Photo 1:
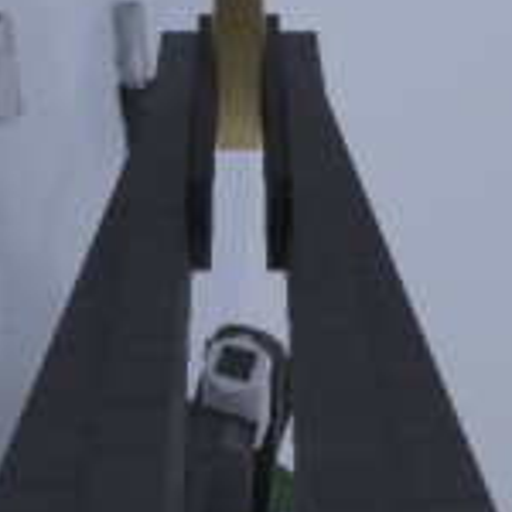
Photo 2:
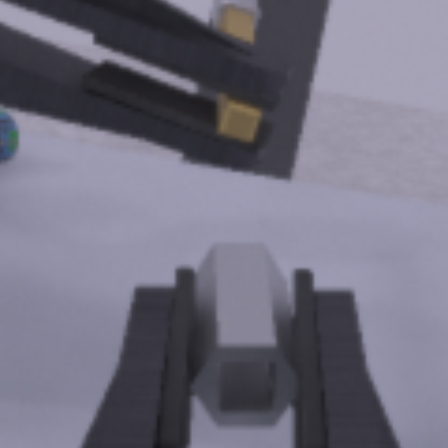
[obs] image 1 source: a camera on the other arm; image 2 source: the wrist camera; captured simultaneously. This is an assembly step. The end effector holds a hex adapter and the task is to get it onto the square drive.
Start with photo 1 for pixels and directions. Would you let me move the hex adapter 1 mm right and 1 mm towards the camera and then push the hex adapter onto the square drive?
No. That move goes the wrong way. Twist the hex adapter 18° clockwise, as seen from its tail end. Move the hex adapter 1 mm right and 1 mm away from the camera. Then push it straight on.
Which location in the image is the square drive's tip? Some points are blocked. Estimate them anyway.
[238, 136]
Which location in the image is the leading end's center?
[235, 363]
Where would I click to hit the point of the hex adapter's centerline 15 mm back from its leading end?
[236, 398]
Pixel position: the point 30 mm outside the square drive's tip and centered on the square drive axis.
[238, 256]
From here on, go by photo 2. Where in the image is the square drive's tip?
[240, 123]
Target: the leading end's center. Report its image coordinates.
[238, 279]
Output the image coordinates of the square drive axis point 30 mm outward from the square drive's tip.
[242, 185]
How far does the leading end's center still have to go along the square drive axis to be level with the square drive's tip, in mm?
63 mm
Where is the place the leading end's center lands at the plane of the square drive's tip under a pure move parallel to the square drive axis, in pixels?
[233, 124]
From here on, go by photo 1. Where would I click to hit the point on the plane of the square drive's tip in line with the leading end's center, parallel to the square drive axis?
[235, 142]
